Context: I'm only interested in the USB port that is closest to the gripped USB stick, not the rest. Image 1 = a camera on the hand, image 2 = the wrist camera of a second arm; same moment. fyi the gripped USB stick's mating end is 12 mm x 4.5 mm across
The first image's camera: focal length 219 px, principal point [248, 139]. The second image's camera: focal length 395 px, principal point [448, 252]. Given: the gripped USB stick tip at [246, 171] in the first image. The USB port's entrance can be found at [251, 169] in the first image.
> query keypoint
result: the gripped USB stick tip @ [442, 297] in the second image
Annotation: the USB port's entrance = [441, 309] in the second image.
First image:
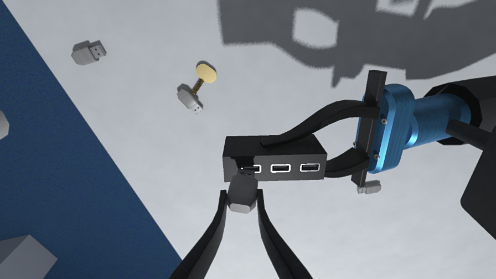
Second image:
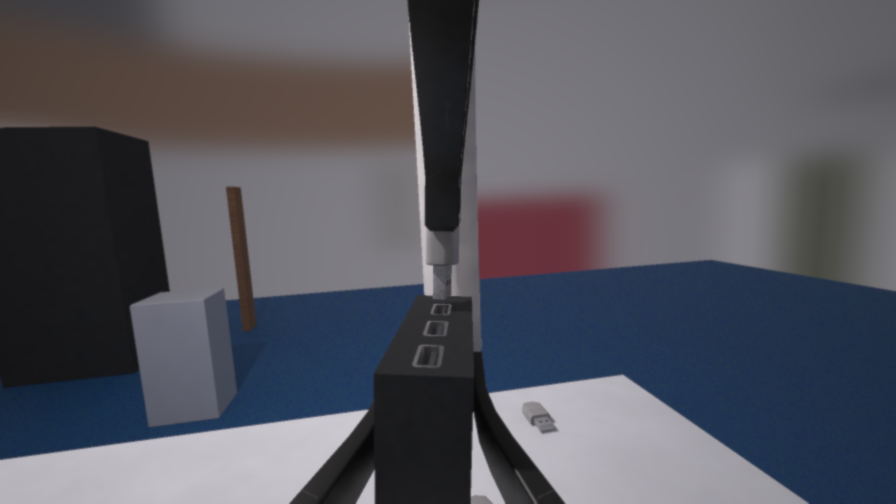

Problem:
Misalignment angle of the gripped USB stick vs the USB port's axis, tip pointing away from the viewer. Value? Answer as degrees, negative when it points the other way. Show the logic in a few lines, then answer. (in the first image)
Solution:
Tip at [246, 171]
30 mm back along its center line: [241, 200]
If it were straight, that would be at [246, 200]
The difference has a component of 0.1 px away from the viewer
At about 1.33 px/mm, that's 0.1 / 1.33 = 0.1 mm
Its tail end leans asin(0.1 / 30) = 0° that way
So: 0
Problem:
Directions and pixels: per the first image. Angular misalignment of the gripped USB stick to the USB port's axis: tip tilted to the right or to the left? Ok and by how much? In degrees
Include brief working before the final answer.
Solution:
Tip at [246, 171]
30 mm back along its center line: [241, 200]
If it were straight, that would be at [246, 200]
The difference has a component of 5.4 px to the left
At about 1.7 px/mm, that's 5.4 / 1.7 = 3.2 mm
Its tail end leans asin(3.2 / 30) = 6° that way, so its tip points to the right
So: 6 degrees right
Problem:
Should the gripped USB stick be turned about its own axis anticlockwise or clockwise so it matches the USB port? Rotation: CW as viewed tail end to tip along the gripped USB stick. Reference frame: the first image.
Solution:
anticlockwise
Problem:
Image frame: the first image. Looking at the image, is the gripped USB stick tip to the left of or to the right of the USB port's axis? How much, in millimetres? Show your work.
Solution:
Tip at [246, 171], USB port at [251, 169]
Gap along the axis ≈ 3.4 mm
Pushed straight in, it lands at [246, 169]
Its miss has a component of 4.9 px to the left
Scale that way ≈ 1.38 px/mm
Offset = 4.9 / 1.38 = 3.6 mm
So: 3.6 mm left
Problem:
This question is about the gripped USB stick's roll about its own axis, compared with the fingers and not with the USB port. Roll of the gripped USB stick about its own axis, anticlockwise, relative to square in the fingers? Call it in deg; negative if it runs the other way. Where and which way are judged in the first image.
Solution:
-8
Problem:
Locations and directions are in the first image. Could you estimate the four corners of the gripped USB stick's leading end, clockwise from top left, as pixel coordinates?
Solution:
[238, 167], [255, 170], [254, 175], [237, 173]
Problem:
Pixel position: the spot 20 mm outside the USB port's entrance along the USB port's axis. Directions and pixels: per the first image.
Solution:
[252, 186]
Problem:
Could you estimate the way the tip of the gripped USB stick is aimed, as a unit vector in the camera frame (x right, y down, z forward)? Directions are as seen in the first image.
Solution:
[0.09, -0.44, 0.90]
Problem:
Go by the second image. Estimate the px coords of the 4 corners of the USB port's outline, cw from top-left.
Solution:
[435, 304], [449, 304], [447, 314], [432, 313]
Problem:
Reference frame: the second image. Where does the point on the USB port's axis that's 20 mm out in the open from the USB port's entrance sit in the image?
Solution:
[442, 253]
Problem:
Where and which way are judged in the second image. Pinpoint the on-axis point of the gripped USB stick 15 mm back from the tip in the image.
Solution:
[443, 256]
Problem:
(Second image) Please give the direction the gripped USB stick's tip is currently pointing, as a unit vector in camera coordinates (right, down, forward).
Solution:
[-0.02, 1.00, 0.02]
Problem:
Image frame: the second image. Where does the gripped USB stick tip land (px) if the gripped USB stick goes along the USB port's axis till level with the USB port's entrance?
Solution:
[442, 306]
